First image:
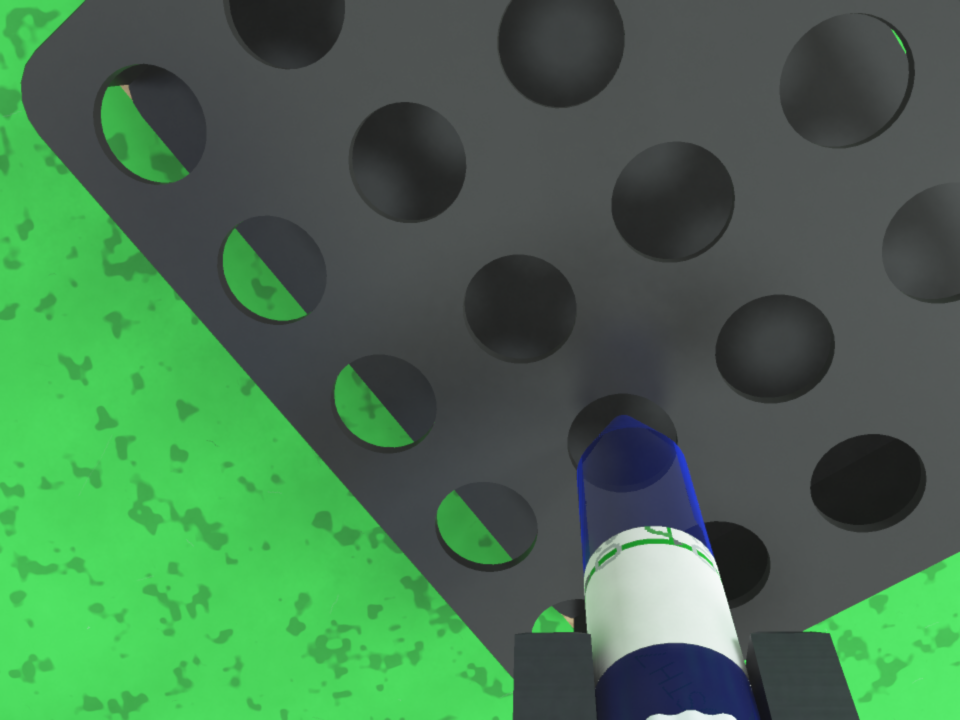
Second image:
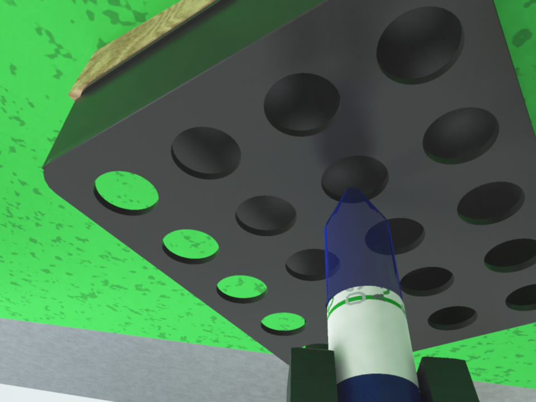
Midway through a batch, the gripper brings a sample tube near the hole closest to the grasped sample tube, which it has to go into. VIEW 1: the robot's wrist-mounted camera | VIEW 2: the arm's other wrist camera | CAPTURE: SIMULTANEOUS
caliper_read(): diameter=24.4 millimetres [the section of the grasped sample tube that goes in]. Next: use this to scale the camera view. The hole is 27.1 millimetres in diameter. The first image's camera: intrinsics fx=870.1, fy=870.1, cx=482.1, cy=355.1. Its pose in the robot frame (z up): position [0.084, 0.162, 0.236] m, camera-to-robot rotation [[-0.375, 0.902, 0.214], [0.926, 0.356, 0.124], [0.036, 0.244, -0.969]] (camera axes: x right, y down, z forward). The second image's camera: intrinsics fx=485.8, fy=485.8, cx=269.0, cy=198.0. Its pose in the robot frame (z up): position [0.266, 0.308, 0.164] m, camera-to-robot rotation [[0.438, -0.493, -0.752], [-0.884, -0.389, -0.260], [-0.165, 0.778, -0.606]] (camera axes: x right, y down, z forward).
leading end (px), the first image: (623, 425)
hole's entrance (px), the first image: (622, 444)
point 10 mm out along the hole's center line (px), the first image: (624, 462)
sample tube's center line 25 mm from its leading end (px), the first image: (633, 482)
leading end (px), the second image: (352, 192)
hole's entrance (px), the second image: (354, 180)
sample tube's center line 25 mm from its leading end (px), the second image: (357, 236)
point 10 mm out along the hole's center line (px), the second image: (357, 198)
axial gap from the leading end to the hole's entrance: 1 mm
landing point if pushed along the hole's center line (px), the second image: (352, 190)
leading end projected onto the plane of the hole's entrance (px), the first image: (622, 423)
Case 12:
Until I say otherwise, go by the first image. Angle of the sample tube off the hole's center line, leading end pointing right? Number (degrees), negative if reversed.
-2
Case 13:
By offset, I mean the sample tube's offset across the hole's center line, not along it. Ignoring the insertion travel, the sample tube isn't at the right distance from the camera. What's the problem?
It's too close to the camera.
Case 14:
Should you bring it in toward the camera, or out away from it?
Out away from it
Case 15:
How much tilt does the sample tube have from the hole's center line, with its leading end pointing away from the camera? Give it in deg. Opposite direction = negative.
-5
